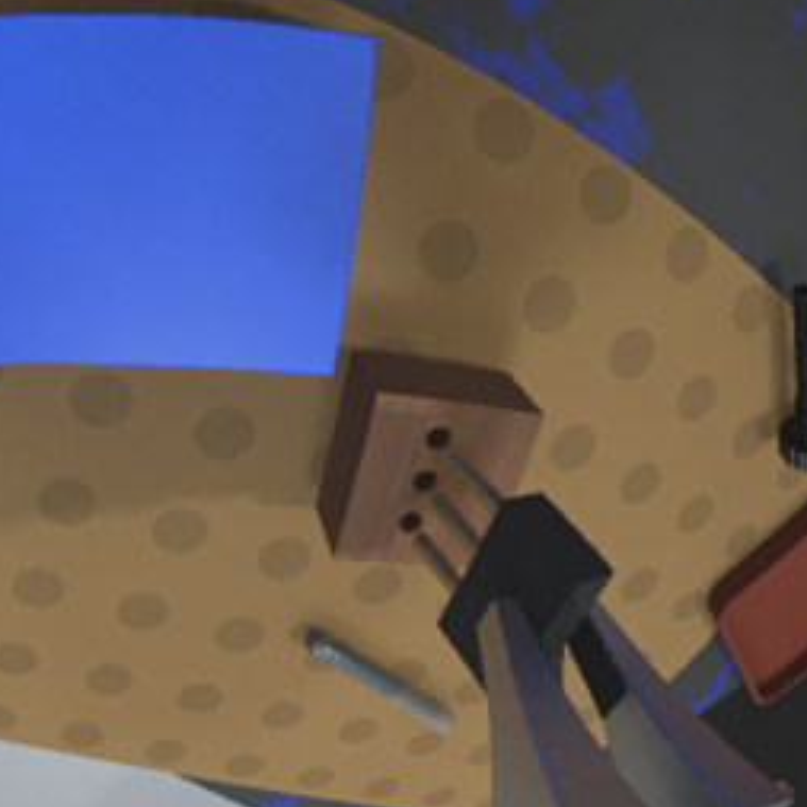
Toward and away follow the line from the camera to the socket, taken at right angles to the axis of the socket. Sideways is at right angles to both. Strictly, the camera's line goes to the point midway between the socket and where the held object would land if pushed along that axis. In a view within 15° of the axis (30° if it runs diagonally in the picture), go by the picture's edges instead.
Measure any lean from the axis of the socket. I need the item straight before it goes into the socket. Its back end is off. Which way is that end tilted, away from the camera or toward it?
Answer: Away from the camera.
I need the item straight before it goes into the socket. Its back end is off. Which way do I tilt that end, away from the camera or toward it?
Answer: Toward the camera.
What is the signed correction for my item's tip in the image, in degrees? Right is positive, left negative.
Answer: 12°
